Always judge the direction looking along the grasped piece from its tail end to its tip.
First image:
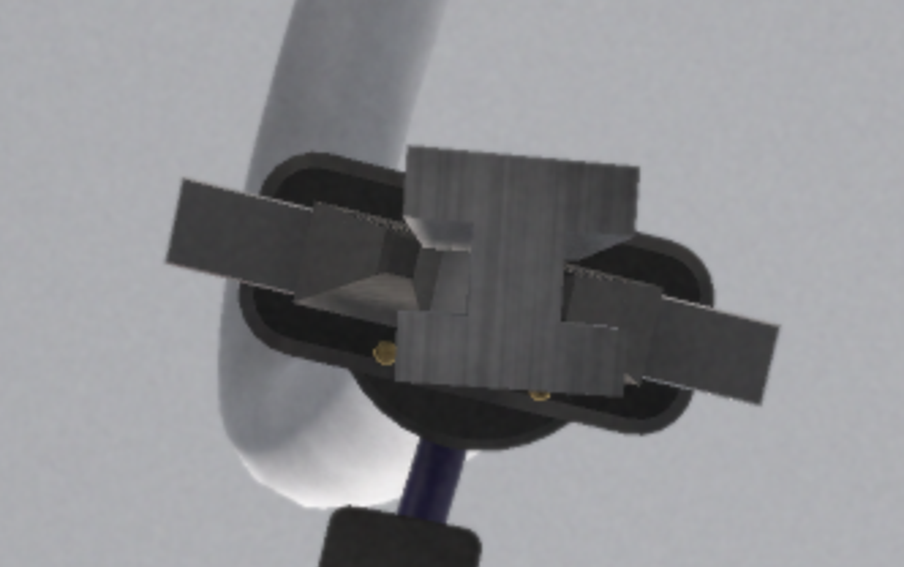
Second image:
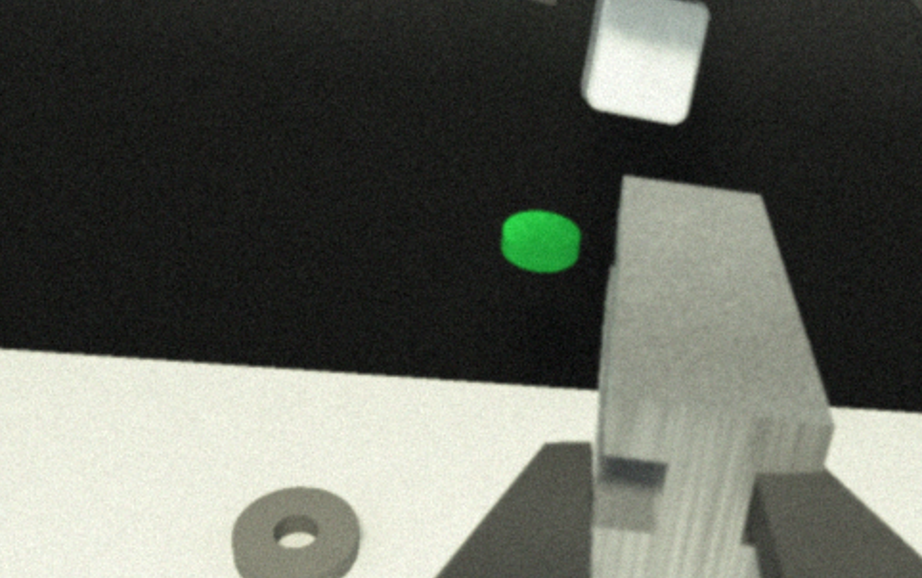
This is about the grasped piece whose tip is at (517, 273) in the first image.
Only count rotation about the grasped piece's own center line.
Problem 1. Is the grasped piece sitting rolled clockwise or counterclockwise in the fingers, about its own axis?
Clockwise

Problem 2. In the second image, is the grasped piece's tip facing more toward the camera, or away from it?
Away

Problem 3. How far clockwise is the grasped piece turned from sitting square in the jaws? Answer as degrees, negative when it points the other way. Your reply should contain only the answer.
9
